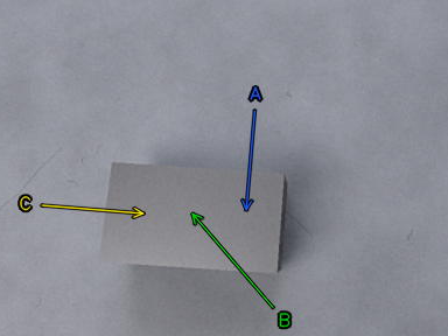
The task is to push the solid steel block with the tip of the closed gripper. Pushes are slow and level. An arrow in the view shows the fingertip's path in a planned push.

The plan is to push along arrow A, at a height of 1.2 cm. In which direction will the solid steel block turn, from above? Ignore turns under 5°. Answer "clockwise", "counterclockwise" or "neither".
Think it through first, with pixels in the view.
The push goes from (254, 110) to (246, 209).
In the view, it goes mostly down.
The center of mass is at (202, 219).
The push's line passes right of the center of mass.
Pushing down, right of the center of mass, turns it clockwise.
Answer: clockwise
